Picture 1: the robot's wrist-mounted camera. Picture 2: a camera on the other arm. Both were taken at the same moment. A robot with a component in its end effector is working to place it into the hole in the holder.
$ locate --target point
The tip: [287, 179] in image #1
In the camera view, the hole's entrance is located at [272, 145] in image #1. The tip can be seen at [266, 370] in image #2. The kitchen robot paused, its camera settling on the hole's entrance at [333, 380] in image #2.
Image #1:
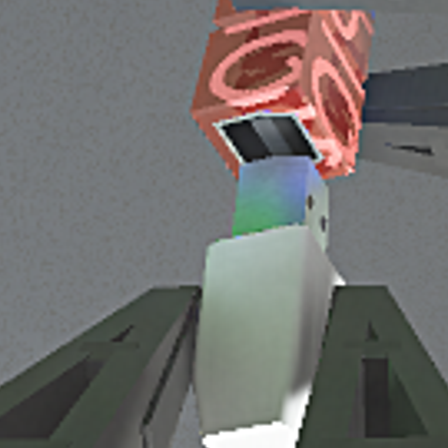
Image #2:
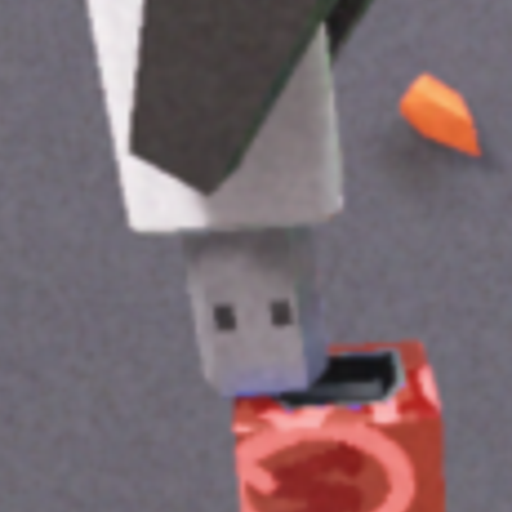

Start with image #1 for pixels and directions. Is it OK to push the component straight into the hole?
Not yet. Swing the component's rear end 4.1 degrees to the left, pivoting on its tip. Turn it 3.2 degrees anticlockwise, as seen from its rear end. Move the component 2.2 mm to the left and 3.7 mm nearer to the camera. Then push it straight in.
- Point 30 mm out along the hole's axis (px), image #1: [226, 377]
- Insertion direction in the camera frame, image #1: [0.06, -0.78, 0.62]
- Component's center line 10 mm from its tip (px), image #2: [245, 228]
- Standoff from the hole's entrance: 0.9 mm
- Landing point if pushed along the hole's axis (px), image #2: [267, 382]
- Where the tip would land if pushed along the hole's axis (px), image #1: [288, 173]
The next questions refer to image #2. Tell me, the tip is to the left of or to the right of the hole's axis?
Left
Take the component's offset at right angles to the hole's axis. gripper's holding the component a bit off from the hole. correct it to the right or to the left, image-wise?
to the right
